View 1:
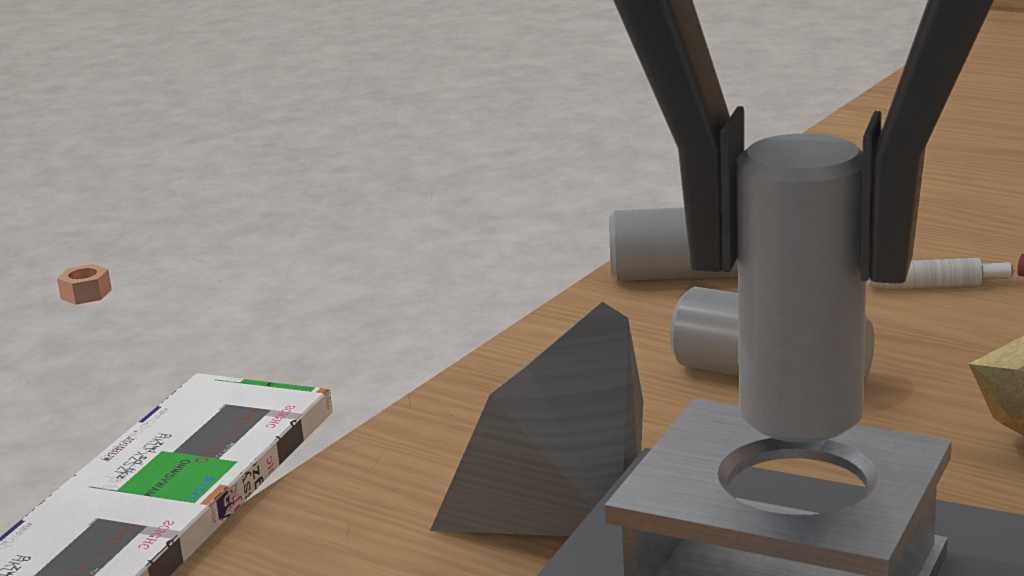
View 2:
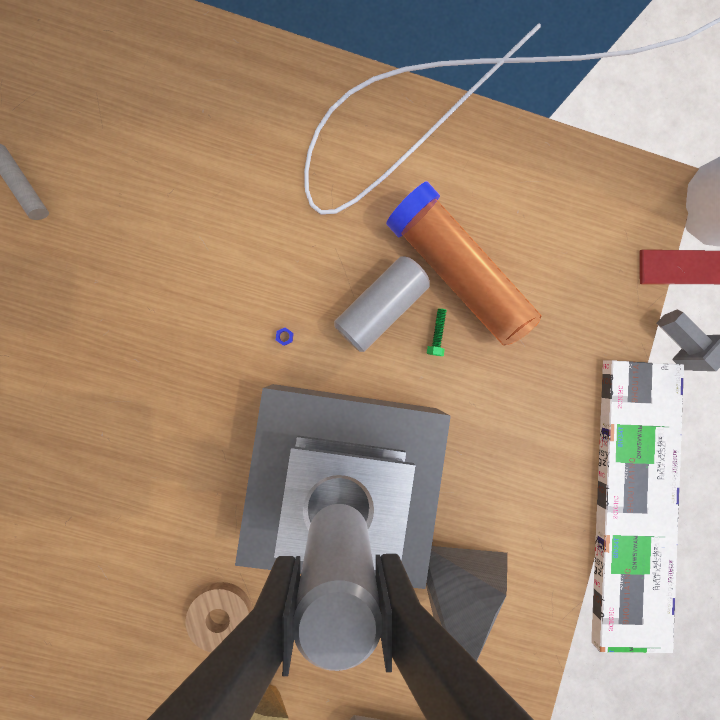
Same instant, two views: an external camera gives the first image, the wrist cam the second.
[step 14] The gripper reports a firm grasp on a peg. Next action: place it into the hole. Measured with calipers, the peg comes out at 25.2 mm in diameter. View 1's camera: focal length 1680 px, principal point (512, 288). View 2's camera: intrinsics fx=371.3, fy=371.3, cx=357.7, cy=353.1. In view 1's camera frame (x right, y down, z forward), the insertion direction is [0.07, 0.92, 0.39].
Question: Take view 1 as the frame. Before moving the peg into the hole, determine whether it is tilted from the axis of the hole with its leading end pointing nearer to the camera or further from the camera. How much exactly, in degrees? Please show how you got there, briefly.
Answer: If it were straight, the peg would be seen about 62° from end-on
It's seen about 63° from end-on
Its rear end leans 63 - 62 = 1° further from the camera, so its leading end points nearer to the camera
Answer: 1° nearer
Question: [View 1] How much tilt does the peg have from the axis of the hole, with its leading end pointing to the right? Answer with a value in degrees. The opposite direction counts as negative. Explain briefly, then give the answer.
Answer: Leading end at (801, 418)
50 mm back along its center line: (802, 189)
If it were straight, that would be at (801, 189)
The difference has a component of 0.6 px to the right
At about 5.22 px/mm, that's 0.6 / 5.22 = 0.1 mm
Its rear end leans asin(0.1 / 50) = 0° that way
Answer: 0
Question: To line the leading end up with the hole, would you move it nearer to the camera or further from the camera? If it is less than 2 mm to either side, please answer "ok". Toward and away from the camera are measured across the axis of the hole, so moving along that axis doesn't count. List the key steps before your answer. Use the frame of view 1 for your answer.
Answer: View 1: leading end at (801, 418), hole at (797, 473)
View 2: leading end at (338, 531), hole at (338, 510)
Let g be the gap along the axis, d the offset away from view 1's camera, and s the offset to the right in view 1
s ≈ 0.8 mm
In view 1 it looks 11.4 mm out along the axis: 0.87 g + 0.49 d = 11.4
In view 2 it looks 8.2 mm out along the axis: 0.38 g + 0.91 d + 0.15 s = 8.2
Solving: g = 10.6 mm, d = 4.5 mm
Answer: nearer
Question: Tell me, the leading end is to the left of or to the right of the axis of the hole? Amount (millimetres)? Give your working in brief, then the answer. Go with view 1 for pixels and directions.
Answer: Leading end at (801, 418), hole at (797, 473)
Gap along the axis ≈ 10.6 mm
Pushed straight in, it lands at (800, 463)
Its miss has a component of 3.8 px to the right
Scale that way ≈ 4.89 px/mm
Offset = 3.8 / 4.89 = 0.8 mm
Answer: 0.8 mm right
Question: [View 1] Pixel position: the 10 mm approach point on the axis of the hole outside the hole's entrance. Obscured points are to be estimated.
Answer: (797, 430)
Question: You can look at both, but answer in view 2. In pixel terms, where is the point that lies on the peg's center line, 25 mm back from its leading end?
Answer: (338, 563)
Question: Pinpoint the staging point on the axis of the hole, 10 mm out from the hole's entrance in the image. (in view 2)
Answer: (338, 520)
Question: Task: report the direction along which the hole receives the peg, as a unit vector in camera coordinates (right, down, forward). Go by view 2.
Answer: [-0.05, 0.01, 1.00]
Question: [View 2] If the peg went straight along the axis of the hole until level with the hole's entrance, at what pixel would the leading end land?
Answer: (338, 520)
